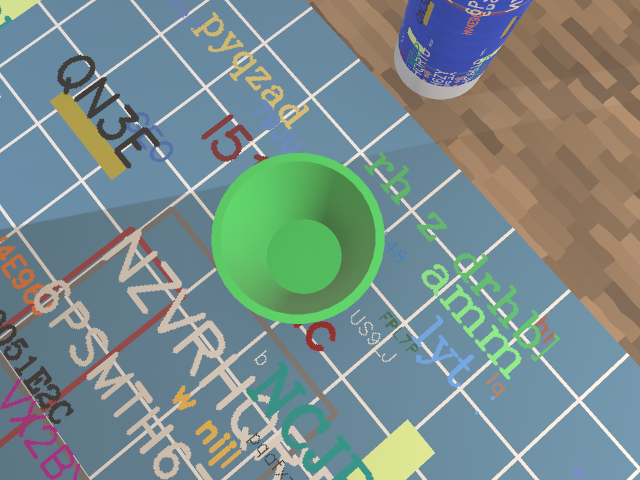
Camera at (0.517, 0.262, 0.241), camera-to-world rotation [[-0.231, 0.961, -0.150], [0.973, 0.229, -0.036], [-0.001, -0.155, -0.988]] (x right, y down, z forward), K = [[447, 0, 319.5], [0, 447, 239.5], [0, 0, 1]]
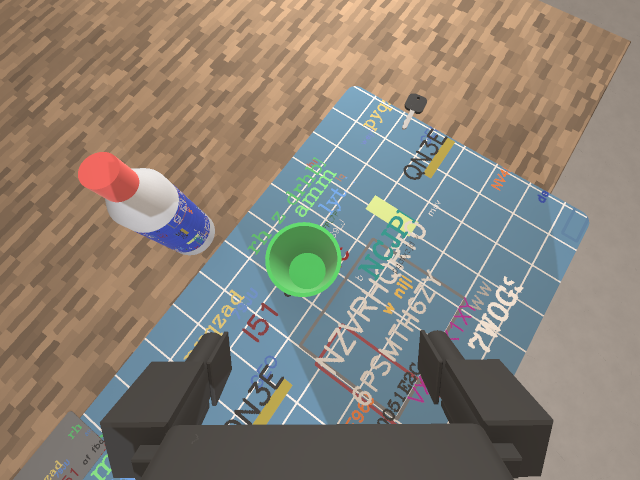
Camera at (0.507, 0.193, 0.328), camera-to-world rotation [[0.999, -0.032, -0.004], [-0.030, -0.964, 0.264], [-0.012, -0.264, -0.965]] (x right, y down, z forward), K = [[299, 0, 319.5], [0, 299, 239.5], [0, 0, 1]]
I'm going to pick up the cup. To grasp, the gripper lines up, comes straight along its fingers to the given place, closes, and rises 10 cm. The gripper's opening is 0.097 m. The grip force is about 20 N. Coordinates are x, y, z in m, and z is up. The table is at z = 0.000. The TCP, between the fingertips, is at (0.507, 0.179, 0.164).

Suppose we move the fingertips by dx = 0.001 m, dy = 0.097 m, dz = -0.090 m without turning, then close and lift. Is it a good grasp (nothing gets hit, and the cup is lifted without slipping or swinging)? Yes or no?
No

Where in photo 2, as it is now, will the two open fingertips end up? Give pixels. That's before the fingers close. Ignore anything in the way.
(267, 226) and (376, 225)

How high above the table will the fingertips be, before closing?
0.074 m

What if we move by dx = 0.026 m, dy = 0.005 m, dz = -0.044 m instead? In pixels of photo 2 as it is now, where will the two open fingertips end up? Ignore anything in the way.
(289, 335) and (436, 333)

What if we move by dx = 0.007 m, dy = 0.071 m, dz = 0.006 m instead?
(246, 216) and (419, 214)
